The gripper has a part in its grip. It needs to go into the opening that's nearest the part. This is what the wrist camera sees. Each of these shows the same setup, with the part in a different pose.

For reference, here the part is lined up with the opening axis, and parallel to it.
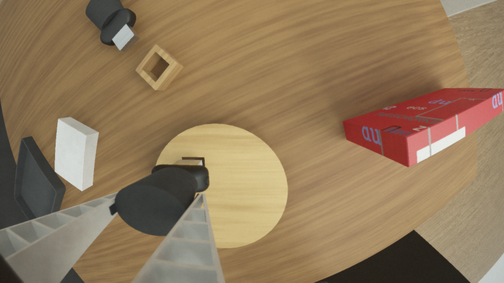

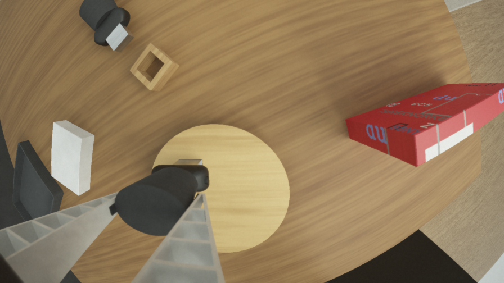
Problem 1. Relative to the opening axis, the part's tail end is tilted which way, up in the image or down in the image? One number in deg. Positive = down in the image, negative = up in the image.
0
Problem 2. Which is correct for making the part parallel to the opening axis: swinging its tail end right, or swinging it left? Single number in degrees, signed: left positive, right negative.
0
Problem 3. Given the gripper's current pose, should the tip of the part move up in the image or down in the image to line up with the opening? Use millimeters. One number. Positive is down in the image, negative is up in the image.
+0.1
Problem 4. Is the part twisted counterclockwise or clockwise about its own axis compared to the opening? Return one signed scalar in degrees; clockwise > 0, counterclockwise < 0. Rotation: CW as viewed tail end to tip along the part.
0
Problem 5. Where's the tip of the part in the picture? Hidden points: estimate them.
(190, 166)

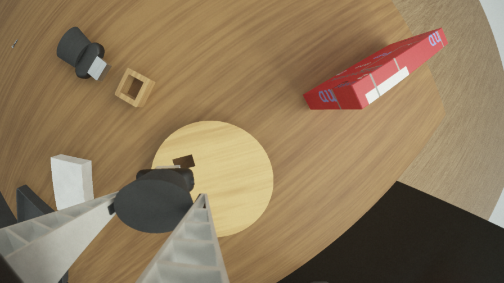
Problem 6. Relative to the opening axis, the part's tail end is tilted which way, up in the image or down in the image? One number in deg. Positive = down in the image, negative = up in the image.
-3
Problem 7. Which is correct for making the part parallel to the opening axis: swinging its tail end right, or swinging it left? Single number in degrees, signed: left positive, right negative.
+8
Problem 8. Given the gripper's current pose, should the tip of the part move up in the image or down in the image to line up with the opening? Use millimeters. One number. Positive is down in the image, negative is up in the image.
-1.7
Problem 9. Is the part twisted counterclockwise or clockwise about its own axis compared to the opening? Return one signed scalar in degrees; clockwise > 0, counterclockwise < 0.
+13
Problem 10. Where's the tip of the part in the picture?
(169, 172)

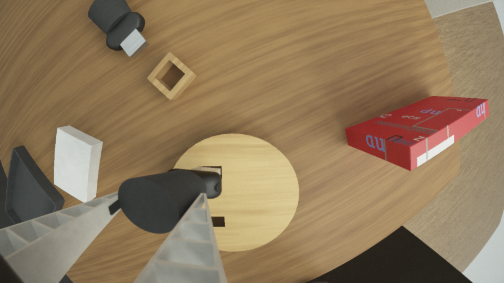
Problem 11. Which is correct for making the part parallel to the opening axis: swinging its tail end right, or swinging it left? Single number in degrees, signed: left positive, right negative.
-20
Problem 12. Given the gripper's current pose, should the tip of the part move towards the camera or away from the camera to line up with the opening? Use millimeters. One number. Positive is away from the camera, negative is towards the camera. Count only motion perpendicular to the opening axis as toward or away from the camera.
+3.2
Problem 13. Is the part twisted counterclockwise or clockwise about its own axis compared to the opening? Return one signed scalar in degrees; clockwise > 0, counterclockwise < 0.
0
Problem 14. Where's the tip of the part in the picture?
(209, 174)

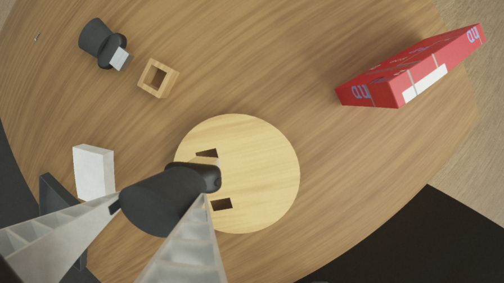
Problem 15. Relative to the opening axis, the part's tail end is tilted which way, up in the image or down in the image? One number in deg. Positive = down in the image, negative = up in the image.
+3
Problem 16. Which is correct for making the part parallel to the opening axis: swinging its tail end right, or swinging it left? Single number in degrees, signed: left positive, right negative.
-13
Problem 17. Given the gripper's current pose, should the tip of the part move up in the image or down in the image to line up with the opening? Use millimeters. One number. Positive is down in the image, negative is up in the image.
+0.9
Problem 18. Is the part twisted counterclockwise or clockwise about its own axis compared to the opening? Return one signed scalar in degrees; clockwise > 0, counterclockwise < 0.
+13
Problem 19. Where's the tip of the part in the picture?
(208, 163)

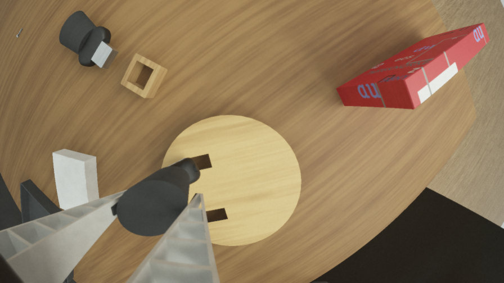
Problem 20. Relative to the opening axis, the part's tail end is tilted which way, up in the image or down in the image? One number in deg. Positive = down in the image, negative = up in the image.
-1
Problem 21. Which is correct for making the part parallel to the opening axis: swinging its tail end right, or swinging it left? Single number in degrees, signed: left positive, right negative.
+5
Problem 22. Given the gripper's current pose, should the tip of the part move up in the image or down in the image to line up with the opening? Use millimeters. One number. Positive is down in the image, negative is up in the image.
-4.1
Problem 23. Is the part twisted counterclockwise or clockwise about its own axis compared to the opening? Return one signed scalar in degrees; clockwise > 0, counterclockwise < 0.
-12
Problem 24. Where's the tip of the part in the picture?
(179, 168)

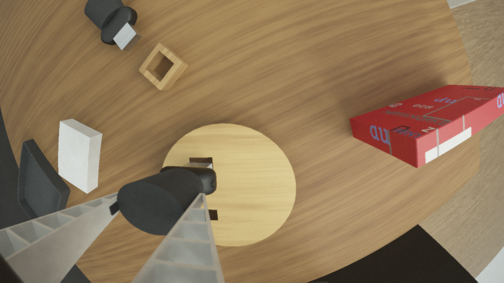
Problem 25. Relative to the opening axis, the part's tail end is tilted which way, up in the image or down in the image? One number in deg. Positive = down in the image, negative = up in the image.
-5
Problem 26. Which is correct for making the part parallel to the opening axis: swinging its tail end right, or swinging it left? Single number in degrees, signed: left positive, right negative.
-7
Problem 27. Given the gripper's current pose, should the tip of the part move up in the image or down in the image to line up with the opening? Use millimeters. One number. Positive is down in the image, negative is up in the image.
-2.1
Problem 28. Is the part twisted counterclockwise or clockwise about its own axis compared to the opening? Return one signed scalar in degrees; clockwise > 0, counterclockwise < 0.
+1
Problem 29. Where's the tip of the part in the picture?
(201, 169)

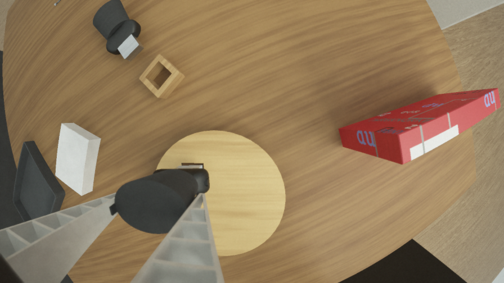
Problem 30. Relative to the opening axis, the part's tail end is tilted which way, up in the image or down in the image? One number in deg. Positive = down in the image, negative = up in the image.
0
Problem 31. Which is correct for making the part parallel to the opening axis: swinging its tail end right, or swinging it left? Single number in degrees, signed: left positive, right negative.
0
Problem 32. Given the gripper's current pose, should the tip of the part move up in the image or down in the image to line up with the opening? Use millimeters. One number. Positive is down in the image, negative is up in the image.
+0.2
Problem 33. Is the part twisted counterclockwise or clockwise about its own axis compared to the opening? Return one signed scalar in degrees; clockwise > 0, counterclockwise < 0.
-3
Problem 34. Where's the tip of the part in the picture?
(191, 172)
